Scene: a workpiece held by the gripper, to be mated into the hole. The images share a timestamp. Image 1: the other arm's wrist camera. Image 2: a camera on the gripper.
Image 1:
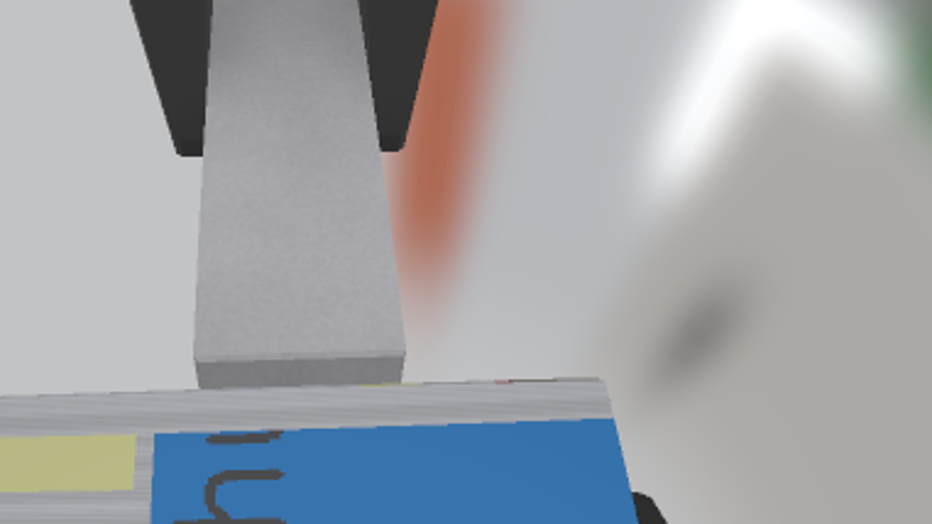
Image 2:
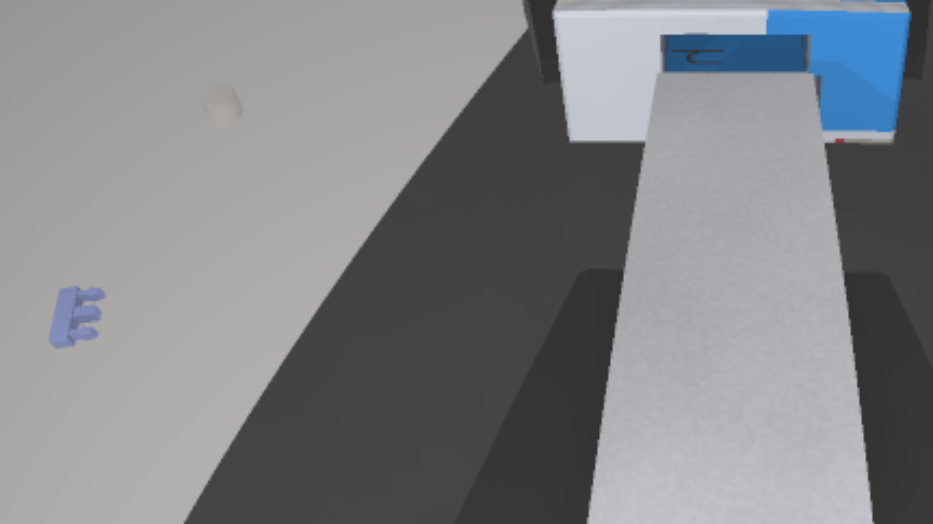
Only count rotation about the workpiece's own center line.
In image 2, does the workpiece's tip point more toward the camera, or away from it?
away
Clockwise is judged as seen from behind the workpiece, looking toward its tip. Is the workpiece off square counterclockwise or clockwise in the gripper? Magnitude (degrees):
0°
